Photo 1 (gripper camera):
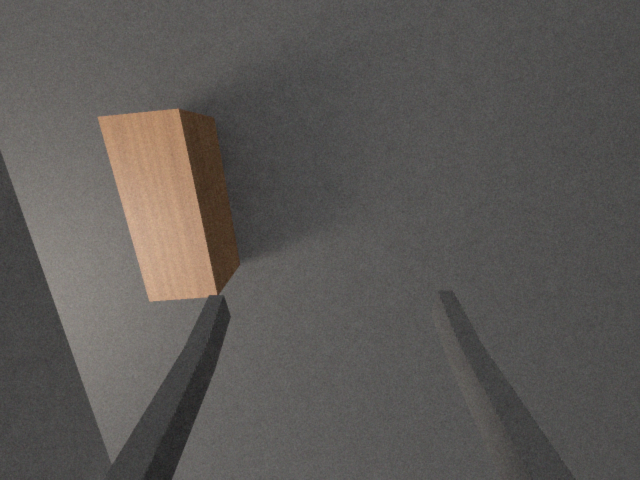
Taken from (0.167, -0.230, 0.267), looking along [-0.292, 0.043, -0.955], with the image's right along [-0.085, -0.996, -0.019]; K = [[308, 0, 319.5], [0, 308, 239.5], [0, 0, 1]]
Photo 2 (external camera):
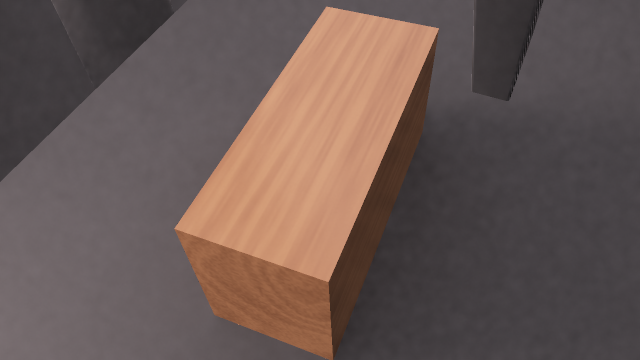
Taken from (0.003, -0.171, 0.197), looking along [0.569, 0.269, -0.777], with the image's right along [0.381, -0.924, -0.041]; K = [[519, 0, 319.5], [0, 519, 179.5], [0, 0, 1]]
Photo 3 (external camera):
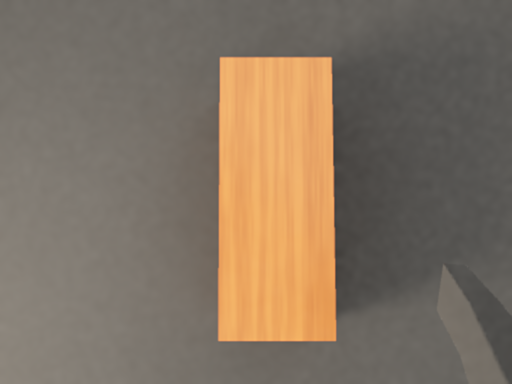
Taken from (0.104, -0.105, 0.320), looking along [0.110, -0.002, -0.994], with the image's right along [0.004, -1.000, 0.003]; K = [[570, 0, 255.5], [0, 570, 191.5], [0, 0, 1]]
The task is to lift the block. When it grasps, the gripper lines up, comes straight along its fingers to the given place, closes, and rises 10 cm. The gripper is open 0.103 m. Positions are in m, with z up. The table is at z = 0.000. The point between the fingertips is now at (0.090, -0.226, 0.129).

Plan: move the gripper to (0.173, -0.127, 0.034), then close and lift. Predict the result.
It's held firmly, and lifts cleanly.

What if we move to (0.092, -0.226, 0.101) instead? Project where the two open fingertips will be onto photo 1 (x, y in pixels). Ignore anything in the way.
(241, 280) and (417, 276)

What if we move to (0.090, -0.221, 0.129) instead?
(218, 306) and (424, 303)

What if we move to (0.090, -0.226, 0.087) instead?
(248, 272) and (411, 269)

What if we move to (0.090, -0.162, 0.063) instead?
(169, 265) and (312, 262)

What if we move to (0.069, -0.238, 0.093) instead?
(269, 306) and (433, 304)

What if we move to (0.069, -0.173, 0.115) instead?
(151, 332) and (329, 329)

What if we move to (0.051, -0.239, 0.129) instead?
(263, 369) and (456, 367)
